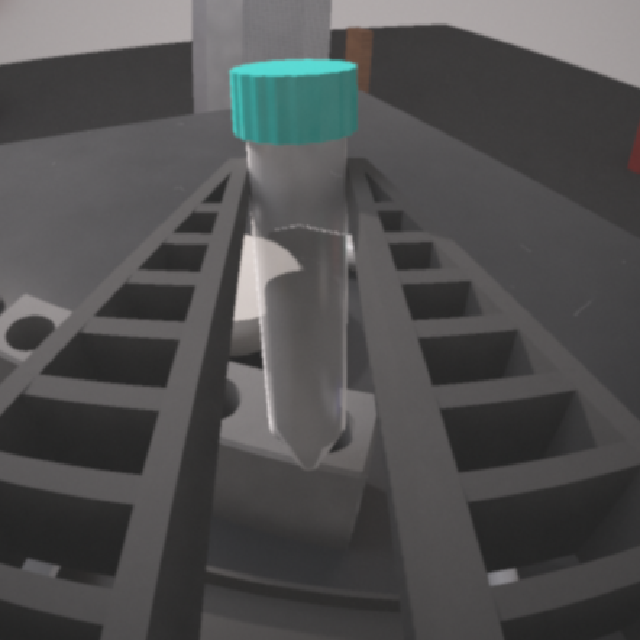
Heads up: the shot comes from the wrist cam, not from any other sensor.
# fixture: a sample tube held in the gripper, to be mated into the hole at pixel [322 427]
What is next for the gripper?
Swing the sample tube's top 5° right and 8° closer to the camera, pivoting on its leading end. Move the sample tube 3.3 mm right and 18.1 mm farther from the camera. Then push it straight in.
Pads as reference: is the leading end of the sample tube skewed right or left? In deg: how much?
2° right
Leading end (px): (309, 464)
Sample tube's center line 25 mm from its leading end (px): (307, 412)
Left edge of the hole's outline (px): (289, 423)
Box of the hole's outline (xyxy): [289, 402, 356, 453]
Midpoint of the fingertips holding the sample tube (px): (297, 173)
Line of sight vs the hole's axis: 37°
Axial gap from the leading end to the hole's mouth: 2.2 mm
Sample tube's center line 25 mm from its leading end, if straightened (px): (313, 420)
